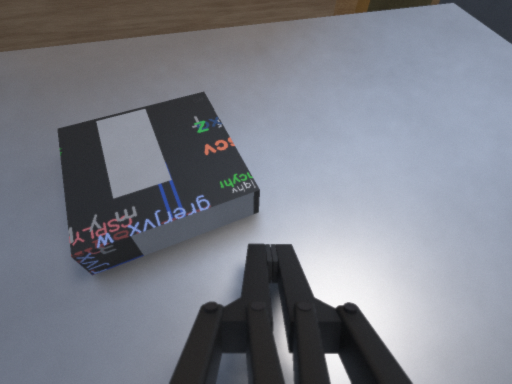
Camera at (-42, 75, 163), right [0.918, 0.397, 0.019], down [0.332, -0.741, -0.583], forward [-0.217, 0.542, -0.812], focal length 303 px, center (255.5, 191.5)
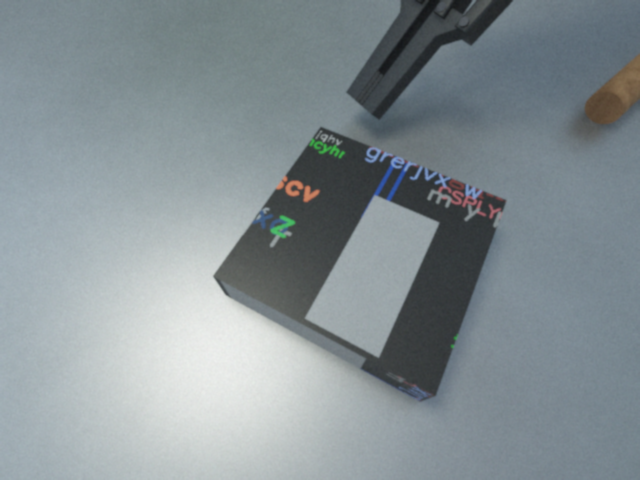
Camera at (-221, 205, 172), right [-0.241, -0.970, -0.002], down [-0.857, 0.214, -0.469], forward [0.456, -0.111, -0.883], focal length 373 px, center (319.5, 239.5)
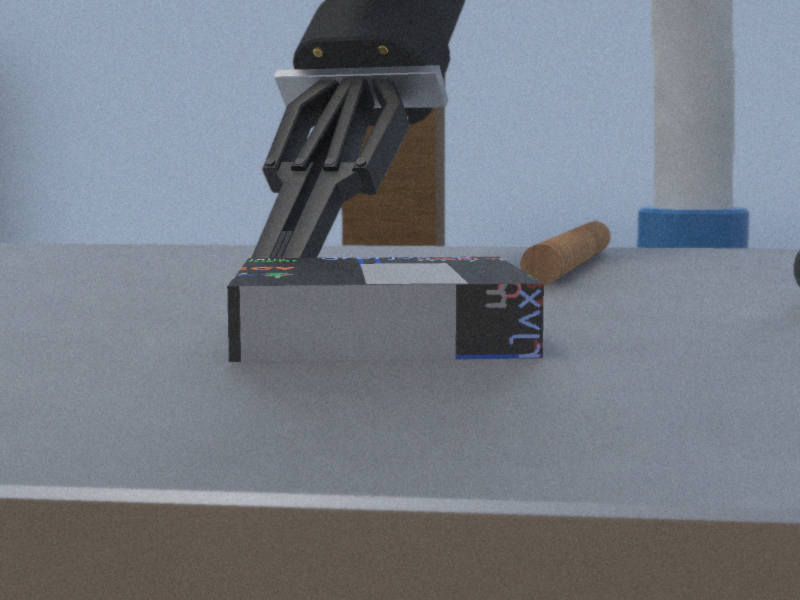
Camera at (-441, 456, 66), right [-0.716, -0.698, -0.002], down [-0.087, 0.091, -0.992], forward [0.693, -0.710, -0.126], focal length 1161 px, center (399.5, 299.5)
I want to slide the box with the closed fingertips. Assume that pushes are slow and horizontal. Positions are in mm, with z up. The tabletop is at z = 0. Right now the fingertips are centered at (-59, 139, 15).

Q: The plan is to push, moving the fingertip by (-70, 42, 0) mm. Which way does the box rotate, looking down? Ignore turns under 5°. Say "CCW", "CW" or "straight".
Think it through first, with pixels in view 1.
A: The push goes from (269, 254) to (193, 158).
In view 1, it goes mostly up.
The center of mass is at (156, 169).
The push's line passes right of the center of mass.
Pushing up, right of the center of mass, turns it counterclockwise.
Answer: CCW
